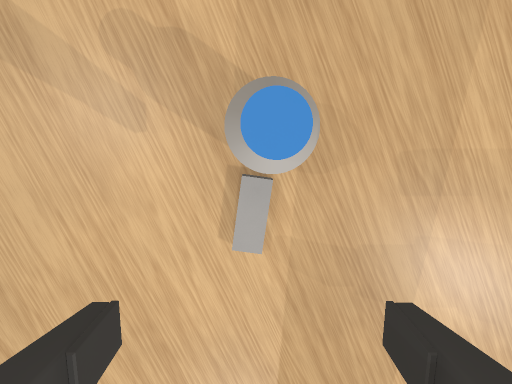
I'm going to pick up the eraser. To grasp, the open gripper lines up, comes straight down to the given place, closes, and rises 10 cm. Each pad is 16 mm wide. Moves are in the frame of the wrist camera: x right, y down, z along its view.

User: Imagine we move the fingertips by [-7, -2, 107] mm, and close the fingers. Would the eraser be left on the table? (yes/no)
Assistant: yes

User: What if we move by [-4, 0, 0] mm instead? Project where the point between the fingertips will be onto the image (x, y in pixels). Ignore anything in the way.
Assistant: [241, 322]

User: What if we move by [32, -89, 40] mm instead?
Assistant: [323, 88]

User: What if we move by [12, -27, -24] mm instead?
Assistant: [301, 255]

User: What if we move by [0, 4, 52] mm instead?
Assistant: [253, 284]

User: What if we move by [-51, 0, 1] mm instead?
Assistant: [98, 321]

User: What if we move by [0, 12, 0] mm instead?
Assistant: [251, 359]

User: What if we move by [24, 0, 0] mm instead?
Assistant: [326, 322]

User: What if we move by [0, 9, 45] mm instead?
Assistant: [253, 300]
